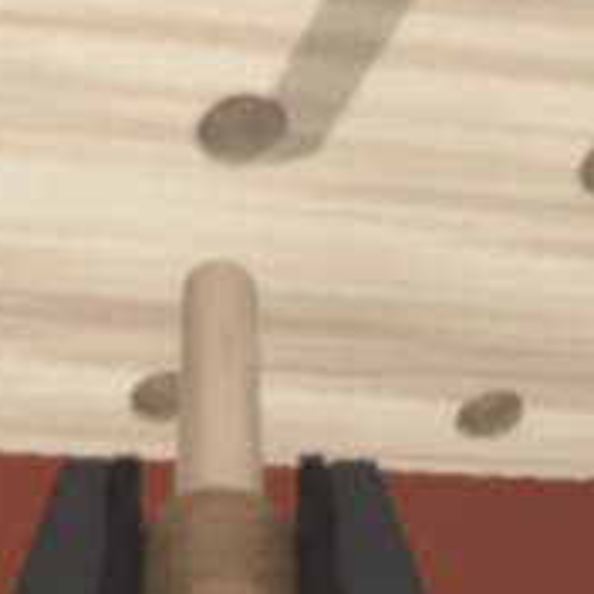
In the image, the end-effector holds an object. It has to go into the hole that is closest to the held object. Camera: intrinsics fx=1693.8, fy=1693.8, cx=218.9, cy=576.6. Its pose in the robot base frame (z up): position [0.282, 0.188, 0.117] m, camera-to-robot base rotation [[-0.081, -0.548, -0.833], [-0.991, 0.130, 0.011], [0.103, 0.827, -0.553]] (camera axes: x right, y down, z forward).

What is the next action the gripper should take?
Swing the object's rear end 4° right and 16° away from the camera, pivoting on its tip. Move the object 4 mm right and 11 mm towards the camera. Then push it straight in.
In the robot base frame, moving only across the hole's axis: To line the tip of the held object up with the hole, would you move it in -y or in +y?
-y
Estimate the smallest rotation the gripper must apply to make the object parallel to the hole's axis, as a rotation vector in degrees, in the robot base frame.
[4, -16, 0]
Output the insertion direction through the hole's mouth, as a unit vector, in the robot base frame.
[0.00, 0.00, -1.00]
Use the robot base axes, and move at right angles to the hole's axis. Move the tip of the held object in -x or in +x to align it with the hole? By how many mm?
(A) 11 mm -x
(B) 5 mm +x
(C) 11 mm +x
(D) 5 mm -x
C
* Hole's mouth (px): (242, 131)
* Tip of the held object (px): (219, 292)
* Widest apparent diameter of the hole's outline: 87 px
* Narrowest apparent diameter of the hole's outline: 66 px
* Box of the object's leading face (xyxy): [181, 259, 257, 324]
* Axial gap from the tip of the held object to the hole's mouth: 7 mm
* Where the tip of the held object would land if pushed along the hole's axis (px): (211, 232)
